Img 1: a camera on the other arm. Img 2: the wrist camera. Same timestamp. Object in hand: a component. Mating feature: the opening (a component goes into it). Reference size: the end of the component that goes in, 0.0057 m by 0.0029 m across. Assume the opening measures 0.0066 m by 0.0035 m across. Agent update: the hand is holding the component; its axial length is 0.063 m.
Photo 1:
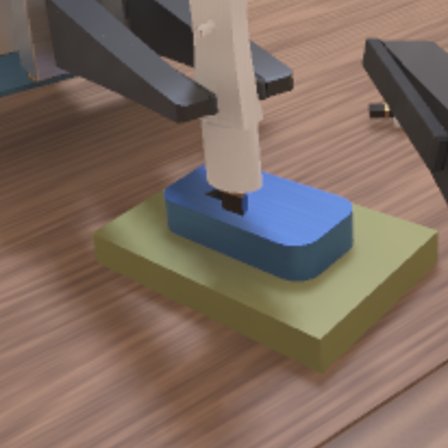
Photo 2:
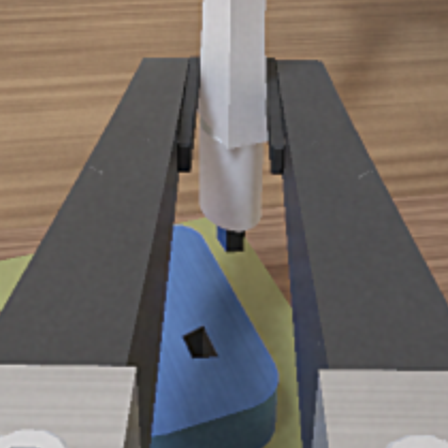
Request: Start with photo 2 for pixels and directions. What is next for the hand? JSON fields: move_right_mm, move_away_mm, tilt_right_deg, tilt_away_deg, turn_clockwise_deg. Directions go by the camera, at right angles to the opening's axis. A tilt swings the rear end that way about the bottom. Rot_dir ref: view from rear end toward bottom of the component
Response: {"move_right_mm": -4.6, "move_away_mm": -16.5, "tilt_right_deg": 0, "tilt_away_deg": 0, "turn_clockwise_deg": 2}
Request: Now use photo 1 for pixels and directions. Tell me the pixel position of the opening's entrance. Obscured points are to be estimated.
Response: [218, 194]
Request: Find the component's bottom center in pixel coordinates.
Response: [236, 210]
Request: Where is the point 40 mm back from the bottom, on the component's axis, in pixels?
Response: [220, 37]
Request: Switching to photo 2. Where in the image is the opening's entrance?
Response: [198, 343]
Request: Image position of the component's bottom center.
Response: [229, 243]
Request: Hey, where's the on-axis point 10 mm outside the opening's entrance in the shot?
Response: [198, 289]
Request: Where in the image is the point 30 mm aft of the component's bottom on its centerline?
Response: [232, 76]
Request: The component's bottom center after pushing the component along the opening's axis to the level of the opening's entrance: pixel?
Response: [228, 270]
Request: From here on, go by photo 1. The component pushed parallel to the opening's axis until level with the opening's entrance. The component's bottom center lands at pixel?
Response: [238, 231]
